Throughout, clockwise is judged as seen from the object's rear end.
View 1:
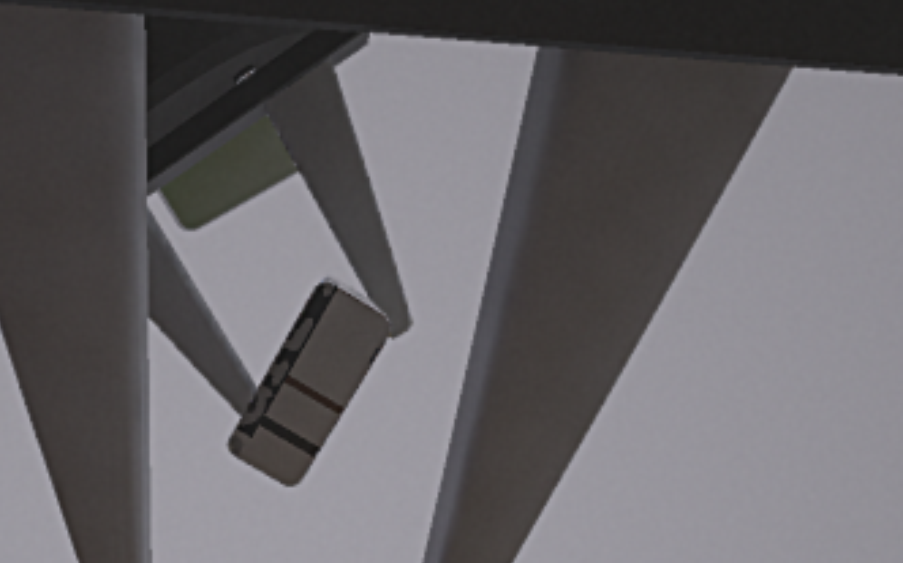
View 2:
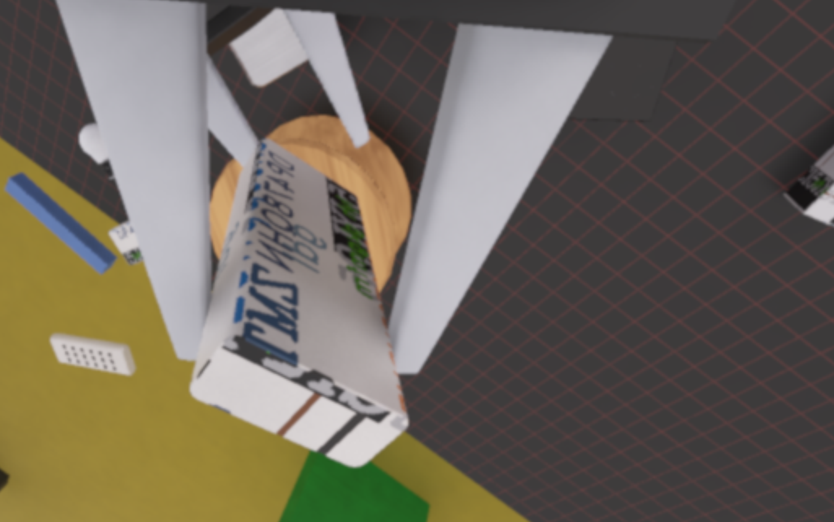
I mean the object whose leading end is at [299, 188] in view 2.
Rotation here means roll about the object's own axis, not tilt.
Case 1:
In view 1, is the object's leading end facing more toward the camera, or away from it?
toward
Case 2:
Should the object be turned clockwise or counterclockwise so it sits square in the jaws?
counterclockwise
